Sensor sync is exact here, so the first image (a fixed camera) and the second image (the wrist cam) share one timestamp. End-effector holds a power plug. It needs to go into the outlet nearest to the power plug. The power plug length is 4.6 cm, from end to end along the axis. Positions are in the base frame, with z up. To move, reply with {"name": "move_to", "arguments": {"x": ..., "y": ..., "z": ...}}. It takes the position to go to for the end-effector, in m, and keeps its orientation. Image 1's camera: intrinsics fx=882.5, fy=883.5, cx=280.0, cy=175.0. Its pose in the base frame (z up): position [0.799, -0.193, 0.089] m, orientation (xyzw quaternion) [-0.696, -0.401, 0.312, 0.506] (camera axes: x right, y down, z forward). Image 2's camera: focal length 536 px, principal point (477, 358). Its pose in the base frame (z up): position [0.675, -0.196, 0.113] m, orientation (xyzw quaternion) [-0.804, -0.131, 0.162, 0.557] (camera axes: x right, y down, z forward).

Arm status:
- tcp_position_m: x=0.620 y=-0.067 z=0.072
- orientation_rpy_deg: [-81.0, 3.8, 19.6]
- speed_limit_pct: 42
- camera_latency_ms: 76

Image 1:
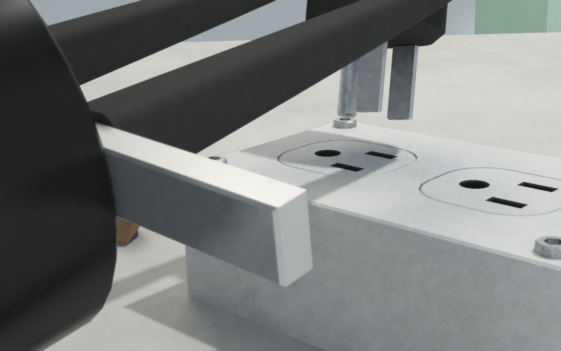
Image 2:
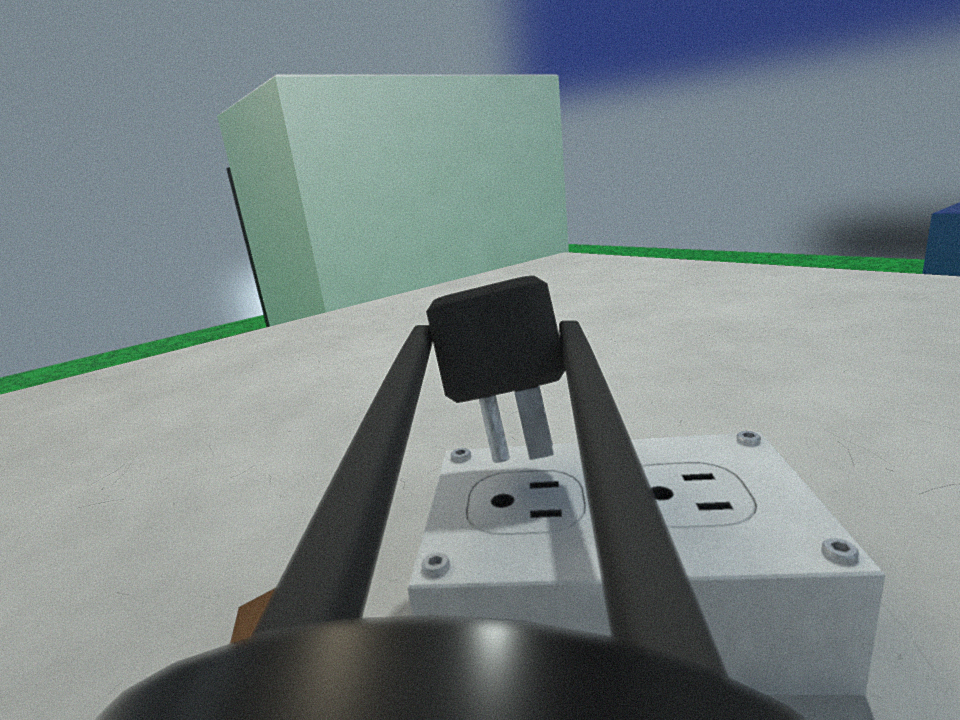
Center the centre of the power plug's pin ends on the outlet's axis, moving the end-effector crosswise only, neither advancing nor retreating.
{"name": "move_to", "arguments": {"x": 0.622, "y": -0.074, "z": 0.072}}
